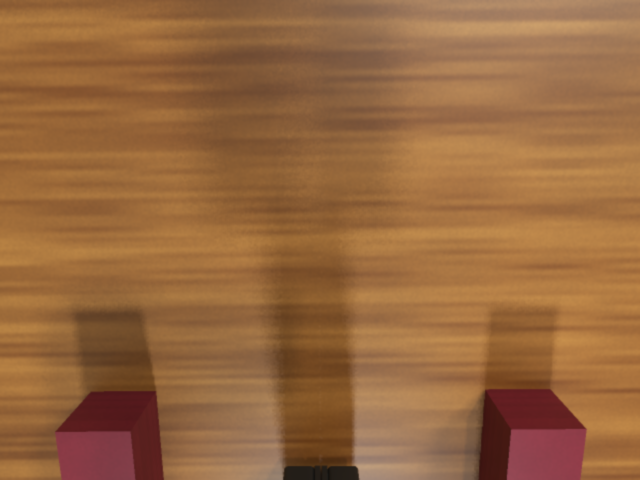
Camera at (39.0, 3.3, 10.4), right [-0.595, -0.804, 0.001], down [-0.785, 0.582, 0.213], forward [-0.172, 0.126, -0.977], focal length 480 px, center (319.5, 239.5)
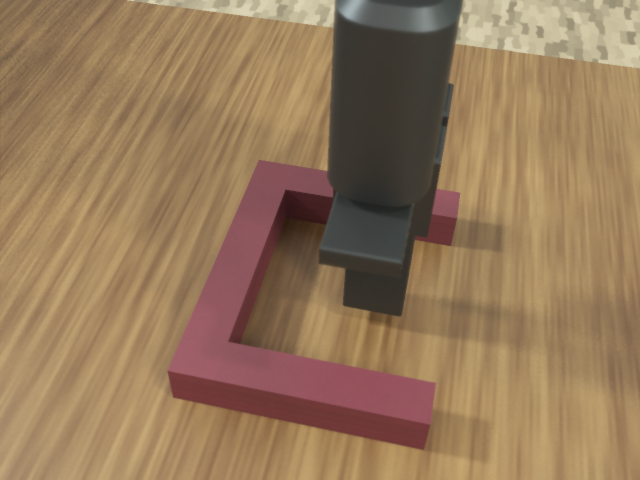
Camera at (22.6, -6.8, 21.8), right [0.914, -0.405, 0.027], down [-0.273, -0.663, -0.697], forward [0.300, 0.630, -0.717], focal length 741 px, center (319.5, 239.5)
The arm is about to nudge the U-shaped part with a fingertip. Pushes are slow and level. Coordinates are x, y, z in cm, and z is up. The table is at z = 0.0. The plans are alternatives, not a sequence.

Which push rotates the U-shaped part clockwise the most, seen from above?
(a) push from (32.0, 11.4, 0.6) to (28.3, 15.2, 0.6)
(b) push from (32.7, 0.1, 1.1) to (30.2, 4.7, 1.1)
(b)
